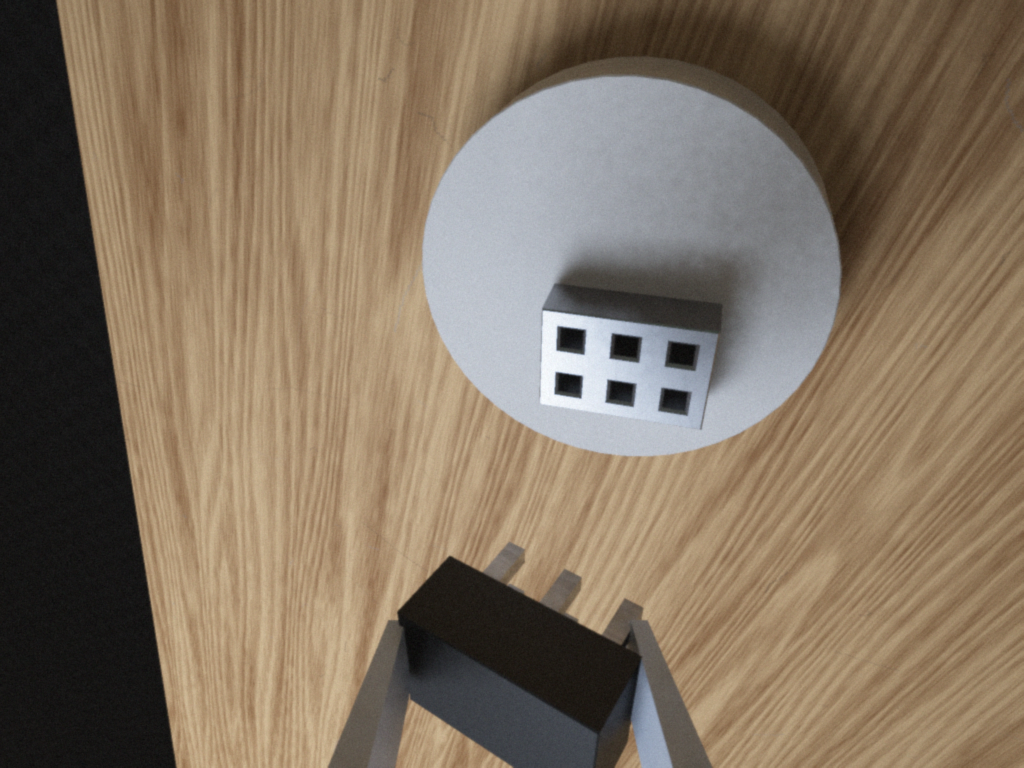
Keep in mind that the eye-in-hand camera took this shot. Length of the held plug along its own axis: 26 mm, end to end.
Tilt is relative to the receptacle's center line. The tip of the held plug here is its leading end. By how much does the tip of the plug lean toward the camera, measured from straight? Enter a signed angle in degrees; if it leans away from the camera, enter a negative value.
2°

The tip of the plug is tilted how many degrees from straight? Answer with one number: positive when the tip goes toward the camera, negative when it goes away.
+2°

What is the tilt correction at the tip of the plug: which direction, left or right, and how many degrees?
Left, 17°

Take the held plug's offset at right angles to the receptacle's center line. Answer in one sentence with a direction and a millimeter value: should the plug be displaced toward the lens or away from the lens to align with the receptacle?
It should be displaced 22 mm toward the lens.
